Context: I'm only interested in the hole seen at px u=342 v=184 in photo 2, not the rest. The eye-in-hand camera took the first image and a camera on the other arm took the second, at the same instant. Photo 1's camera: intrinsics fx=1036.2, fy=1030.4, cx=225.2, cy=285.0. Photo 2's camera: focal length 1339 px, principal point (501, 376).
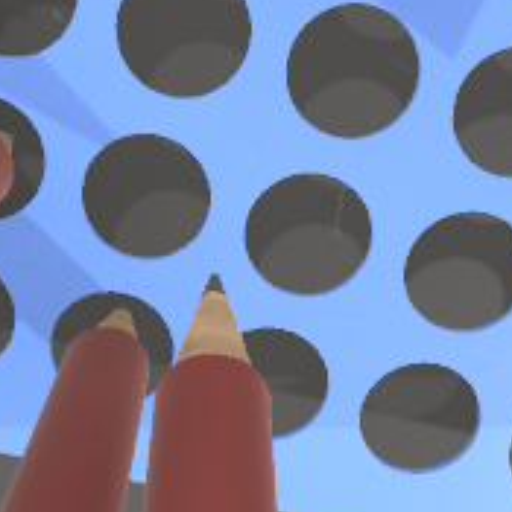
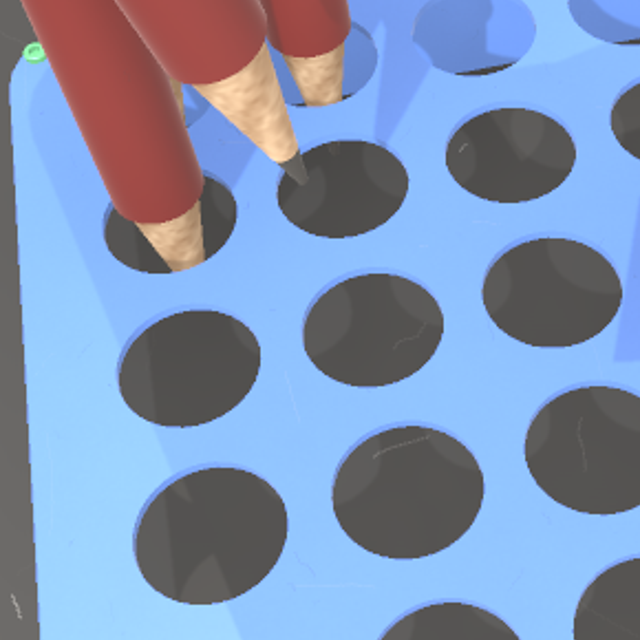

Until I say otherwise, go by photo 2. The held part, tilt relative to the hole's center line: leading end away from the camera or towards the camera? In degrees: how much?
Away, 3°
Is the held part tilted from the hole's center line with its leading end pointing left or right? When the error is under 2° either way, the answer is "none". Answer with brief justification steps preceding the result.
Leading end at (303, 180)
30 mm back along its center line: (227, 61)
If it were straight, that would be at (268, 42)
The difference has a component of 44.3 px left
At about 7.37 px/mm, that's 44.3 / 7.37 = 6.0 mm
Its back end leans asin(6.0 / 30) = 12° that way, so its leading end points right
Answer: Right
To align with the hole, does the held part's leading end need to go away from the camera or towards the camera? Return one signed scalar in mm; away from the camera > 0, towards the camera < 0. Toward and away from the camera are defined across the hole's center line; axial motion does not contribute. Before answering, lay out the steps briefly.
Photo 2: leading end at (303, 180), hole at (342, 184)
Photo 1: leading end at (214, 277), hole at (145, 198)
Let g be the gap along the axis, d the offset away from photo 2's camera, and s the offset to the right in photo 2
s ≈ -6.1 mm
In photo 2 it looks 1.7 mm out along the axis: 0.64 g + 0.77 d + 0.02 s = 1.7
In photo 1 it looks 14.9 mm across the axis (right is positive): -0.99 d - 0.13 s = 14.9
Solving: g = 20.0 mm, d = -14.2 mm
Answer: 14.2
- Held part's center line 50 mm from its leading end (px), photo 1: (210, 472)
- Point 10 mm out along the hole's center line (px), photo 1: (141, 210)
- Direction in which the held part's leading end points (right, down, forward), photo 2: [0.21, 0.41, 0.88]
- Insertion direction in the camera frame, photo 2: [0.03, 0.51, 0.86]
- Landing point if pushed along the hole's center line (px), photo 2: (322, 255)
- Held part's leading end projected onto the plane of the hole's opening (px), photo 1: (215, 246)
